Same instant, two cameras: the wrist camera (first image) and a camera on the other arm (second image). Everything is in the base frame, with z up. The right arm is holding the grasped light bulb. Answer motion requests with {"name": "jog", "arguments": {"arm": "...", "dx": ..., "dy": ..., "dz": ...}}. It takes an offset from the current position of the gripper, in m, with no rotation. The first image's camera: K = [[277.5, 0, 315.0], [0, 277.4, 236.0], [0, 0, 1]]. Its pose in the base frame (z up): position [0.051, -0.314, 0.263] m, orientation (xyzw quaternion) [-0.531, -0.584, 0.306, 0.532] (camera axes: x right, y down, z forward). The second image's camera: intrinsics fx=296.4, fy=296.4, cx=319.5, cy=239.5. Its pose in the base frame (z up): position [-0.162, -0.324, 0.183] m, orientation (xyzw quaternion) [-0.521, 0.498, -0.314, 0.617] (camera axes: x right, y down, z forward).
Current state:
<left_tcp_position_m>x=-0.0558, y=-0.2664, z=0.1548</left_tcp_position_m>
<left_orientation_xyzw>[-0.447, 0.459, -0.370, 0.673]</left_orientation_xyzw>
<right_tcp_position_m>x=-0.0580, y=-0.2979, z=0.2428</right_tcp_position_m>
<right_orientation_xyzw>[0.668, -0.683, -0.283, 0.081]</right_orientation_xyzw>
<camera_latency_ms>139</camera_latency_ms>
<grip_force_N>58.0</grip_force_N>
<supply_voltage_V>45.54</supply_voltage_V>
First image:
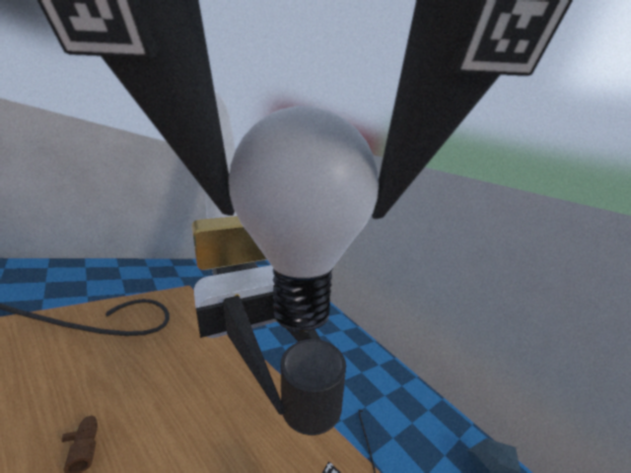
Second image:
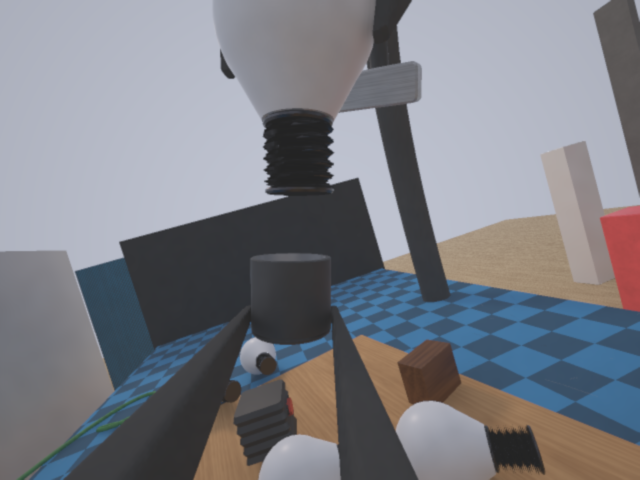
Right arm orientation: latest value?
[0.668, -0.683, -0.283, 0.081]

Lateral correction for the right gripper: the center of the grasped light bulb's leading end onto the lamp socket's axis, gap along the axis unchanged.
{"name": "jog", "arguments": {"arm": "right", "dx": 0.0049, "dy": 0.0054, "dz": 0.0011}}
